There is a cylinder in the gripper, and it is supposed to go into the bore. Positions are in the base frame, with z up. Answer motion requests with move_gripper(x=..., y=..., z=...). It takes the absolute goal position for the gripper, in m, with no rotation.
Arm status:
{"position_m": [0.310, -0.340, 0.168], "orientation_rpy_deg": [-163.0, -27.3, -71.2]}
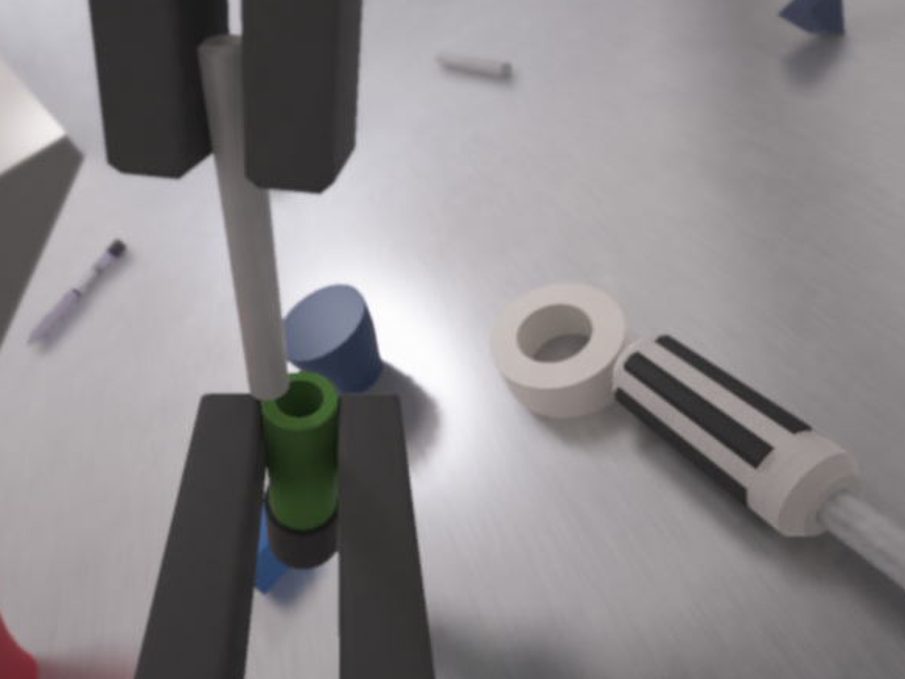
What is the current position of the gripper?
[0.310, -0.340, 0.168]
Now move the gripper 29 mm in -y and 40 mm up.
move_gripper(x=0.310, y=-0.369, z=0.208)
